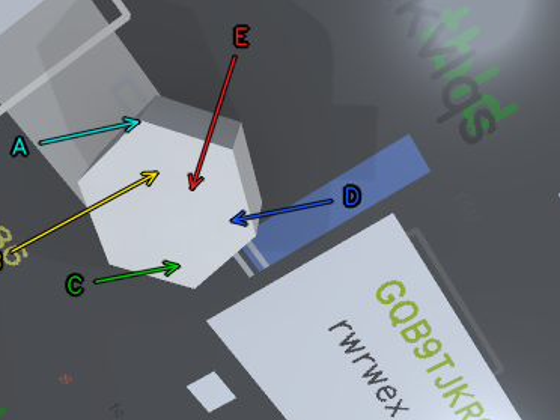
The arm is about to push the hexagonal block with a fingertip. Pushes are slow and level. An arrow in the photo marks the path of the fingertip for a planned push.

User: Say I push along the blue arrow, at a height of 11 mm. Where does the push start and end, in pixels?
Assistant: From (331, 201) to (232, 220)

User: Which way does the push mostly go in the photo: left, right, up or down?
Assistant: left

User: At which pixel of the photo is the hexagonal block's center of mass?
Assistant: (175, 192)

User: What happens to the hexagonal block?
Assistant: It slides, and turns clockwise by about 15° (seen from above).
